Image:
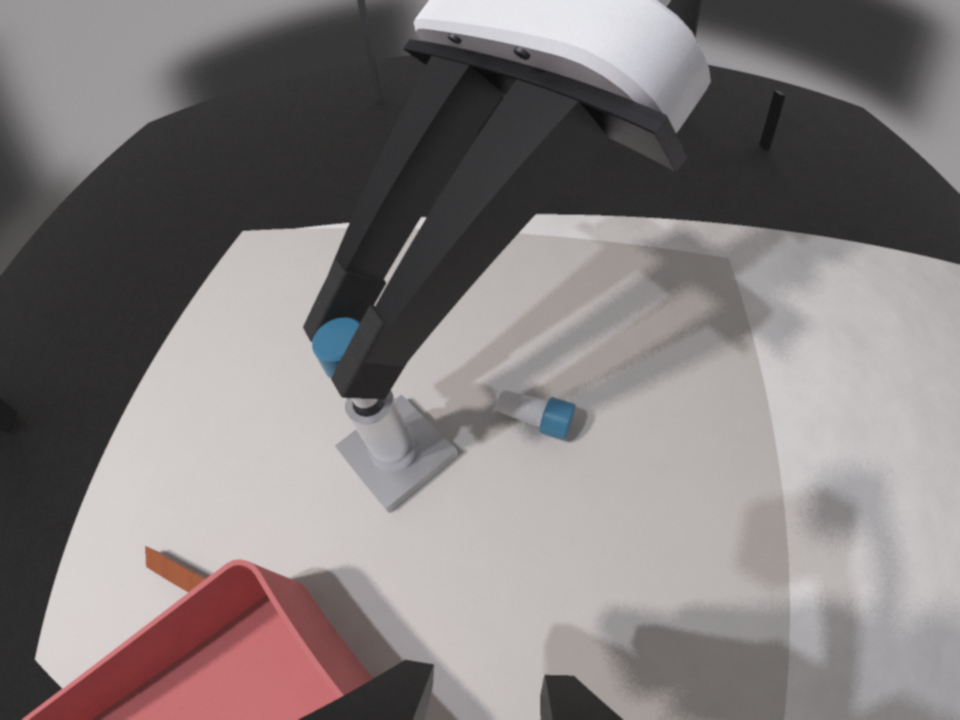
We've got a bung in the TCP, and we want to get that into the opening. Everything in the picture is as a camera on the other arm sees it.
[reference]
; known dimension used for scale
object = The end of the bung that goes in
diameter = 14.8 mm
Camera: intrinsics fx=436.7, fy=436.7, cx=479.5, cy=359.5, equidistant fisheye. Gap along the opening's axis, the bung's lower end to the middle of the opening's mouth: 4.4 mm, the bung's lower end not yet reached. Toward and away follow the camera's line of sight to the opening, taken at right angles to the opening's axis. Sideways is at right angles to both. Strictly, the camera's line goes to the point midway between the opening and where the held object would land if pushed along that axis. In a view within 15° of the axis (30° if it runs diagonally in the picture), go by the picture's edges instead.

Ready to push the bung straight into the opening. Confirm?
Yes. It's lined up and straight, so push it straight in.
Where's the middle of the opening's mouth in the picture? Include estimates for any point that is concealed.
[368, 401]
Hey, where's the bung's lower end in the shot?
[365, 396]
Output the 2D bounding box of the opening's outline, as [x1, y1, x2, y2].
[352, 387, 385, 416]
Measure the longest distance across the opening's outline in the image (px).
34
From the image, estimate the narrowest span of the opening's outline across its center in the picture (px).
28
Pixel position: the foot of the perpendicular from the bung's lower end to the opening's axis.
[366, 396]
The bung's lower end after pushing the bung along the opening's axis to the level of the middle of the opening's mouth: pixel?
[368, 401]
